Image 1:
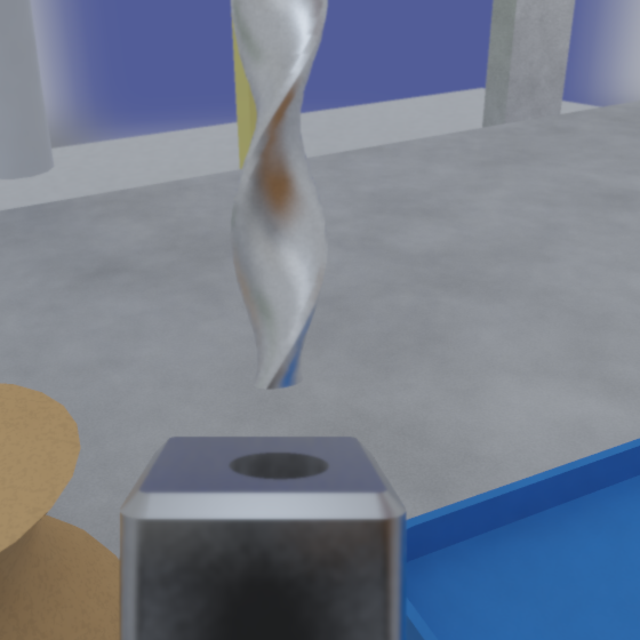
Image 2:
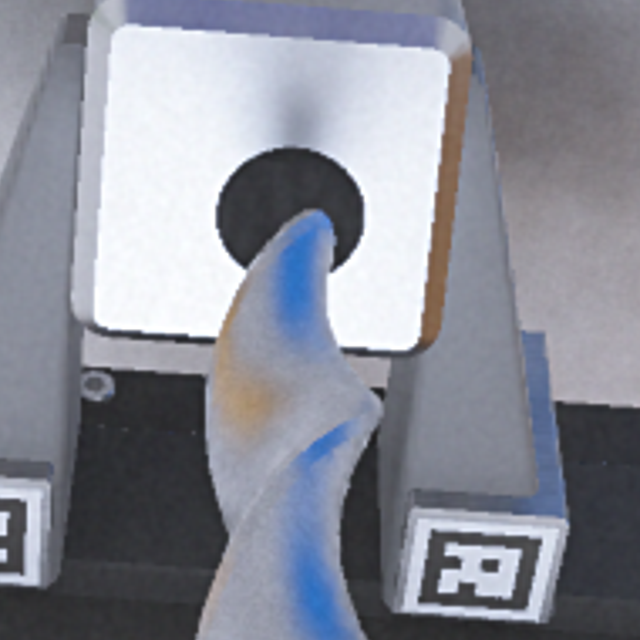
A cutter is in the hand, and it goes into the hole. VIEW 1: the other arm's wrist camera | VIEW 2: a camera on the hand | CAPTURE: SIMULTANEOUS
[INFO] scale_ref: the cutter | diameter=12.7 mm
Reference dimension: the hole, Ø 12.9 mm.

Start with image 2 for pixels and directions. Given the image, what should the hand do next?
It's lined up and straight, so push it straight in.
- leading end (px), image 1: (279, 381)
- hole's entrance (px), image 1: (279, 464)
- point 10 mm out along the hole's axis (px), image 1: (279, 387)
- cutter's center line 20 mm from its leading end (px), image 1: (278, 227)
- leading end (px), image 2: (291, 277)
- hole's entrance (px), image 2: (290, 216)
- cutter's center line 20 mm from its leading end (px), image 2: (293, 413)
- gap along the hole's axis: 10.7 mm
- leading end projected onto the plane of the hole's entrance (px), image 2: (290, 216)
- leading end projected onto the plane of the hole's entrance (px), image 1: (279, 464)
